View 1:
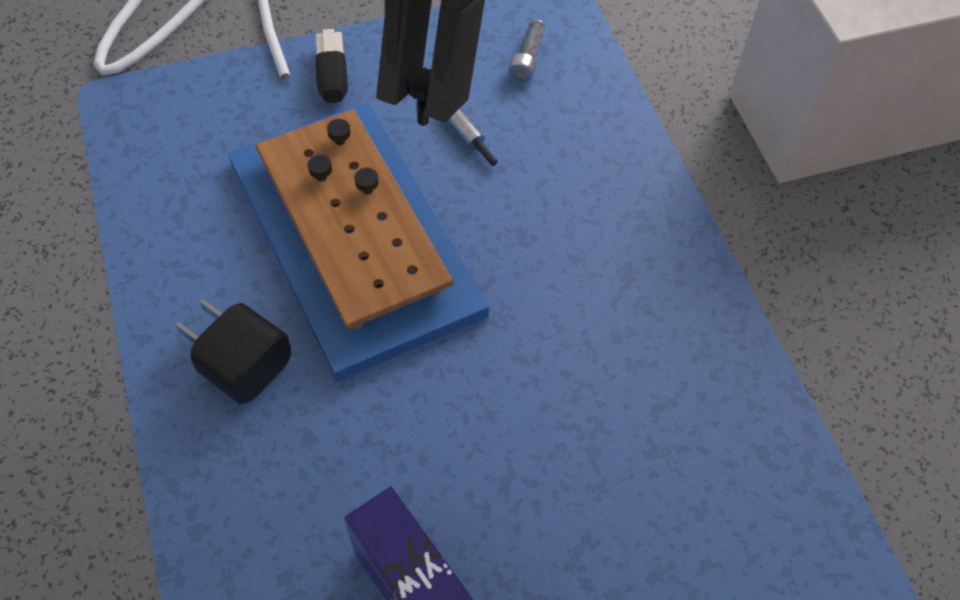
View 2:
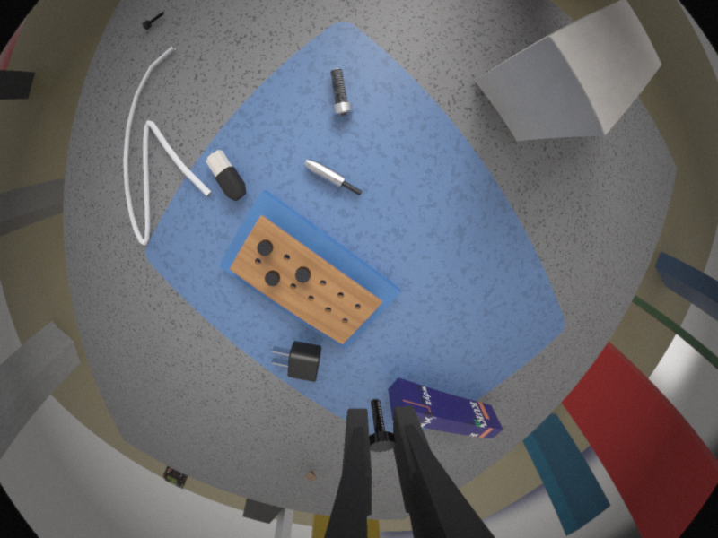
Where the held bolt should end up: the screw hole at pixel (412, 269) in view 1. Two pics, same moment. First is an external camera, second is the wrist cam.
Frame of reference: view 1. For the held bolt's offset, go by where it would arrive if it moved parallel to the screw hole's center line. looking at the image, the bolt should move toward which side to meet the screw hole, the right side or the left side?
the left side
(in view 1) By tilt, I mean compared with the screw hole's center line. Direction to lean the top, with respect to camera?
Away from the camera.
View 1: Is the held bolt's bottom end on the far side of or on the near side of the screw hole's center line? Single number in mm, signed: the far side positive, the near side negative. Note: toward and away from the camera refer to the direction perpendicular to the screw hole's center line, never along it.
1.1
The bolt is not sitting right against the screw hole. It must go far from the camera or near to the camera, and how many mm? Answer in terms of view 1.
Near to the camera, by 1.1 mm.
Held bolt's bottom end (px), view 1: [423, 121]
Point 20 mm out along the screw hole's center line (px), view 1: [410, 240]
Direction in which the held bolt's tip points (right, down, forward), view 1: [-0.04, 0.44, 0.90]
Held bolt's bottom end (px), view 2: [375, 401]
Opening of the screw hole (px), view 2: [357, 306]
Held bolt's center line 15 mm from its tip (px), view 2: [380, 433]
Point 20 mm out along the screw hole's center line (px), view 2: [358, 322]
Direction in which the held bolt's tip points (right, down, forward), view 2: [-0.08, -0.43, 0.90]
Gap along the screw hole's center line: 84.6 mm
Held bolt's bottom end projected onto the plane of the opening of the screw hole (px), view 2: [365, 301]
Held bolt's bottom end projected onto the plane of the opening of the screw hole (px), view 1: [429, 266]
